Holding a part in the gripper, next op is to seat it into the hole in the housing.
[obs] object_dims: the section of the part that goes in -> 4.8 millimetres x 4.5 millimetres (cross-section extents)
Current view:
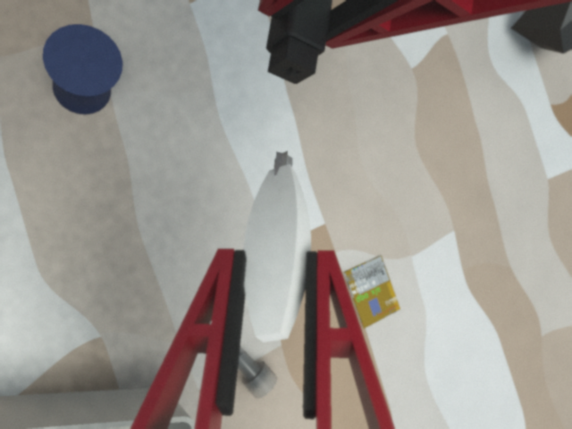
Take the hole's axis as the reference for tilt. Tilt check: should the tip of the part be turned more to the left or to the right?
right

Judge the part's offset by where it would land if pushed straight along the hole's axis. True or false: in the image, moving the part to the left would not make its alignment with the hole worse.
True

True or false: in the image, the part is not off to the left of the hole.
True

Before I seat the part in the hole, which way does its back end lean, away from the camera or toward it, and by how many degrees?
Toward the camera, by 26 degrees.

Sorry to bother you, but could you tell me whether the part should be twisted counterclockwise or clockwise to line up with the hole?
Counterclockwise

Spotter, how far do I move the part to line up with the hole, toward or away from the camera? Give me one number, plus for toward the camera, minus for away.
+1.6 mm

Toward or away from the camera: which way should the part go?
Toward the camera
